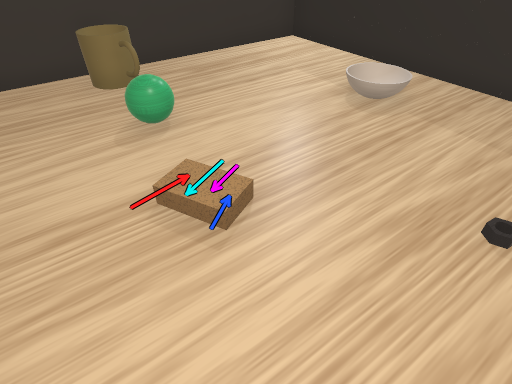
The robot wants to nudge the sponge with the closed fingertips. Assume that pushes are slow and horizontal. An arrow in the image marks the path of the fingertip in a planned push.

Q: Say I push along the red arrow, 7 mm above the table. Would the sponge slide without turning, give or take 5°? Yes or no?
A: No
